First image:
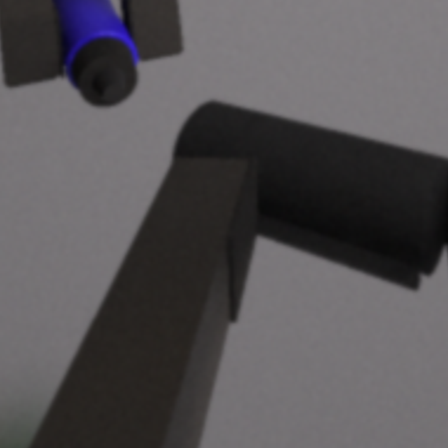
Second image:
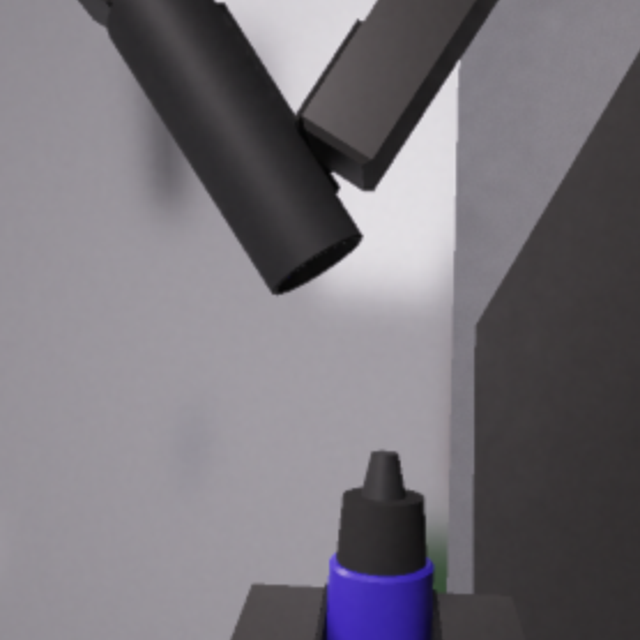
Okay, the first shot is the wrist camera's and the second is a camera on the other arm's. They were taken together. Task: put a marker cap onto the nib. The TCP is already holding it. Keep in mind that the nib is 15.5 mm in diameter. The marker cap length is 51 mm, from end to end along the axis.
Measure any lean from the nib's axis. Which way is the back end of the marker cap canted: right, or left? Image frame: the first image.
It's canted right.

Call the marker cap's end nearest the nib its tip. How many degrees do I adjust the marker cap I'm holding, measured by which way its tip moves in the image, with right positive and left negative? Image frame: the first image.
33°

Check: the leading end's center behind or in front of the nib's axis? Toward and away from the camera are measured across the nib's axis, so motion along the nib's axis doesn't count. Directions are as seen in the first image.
Behind

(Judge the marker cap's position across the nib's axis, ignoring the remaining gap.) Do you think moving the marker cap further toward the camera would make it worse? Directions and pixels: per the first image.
No
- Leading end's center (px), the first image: [202, 146]
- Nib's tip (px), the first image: [113, 93]
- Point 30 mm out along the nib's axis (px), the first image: [138, 159]
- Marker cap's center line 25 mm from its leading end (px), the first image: [308, 177]
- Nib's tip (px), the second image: [384, 452]
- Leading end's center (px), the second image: [318, 266]
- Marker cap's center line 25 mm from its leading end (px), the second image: [240, 142]
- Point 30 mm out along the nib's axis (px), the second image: [390, 276]
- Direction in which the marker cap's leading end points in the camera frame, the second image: [0.53, 0.84, 0.02]
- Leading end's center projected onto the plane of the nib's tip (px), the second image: [313, 449]
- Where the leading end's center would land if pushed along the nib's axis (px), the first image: [166, 83]

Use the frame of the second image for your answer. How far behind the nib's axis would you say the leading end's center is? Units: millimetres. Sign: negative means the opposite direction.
1

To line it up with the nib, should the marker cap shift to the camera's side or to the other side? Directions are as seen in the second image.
the camera's side
